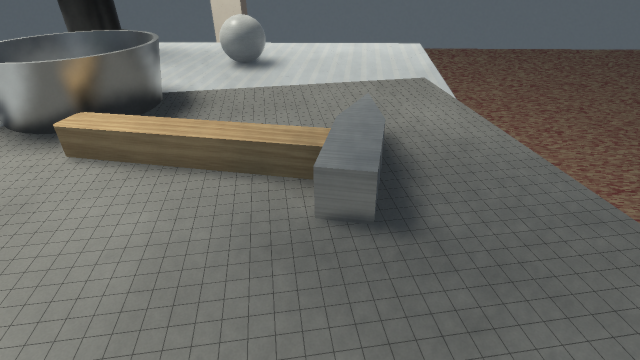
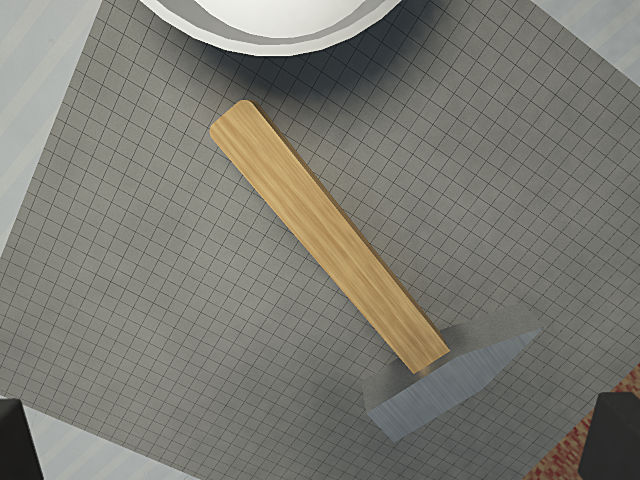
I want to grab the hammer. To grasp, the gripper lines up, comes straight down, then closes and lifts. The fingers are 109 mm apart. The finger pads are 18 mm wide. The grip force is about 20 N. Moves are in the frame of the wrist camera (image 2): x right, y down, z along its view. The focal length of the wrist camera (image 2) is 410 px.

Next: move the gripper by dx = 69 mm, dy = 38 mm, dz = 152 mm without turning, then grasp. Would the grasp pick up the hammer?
Yes

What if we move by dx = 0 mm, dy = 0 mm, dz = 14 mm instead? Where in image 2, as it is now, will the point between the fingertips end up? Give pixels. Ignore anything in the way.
[314, 408]

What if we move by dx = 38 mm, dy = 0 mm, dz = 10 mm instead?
[487, 415]
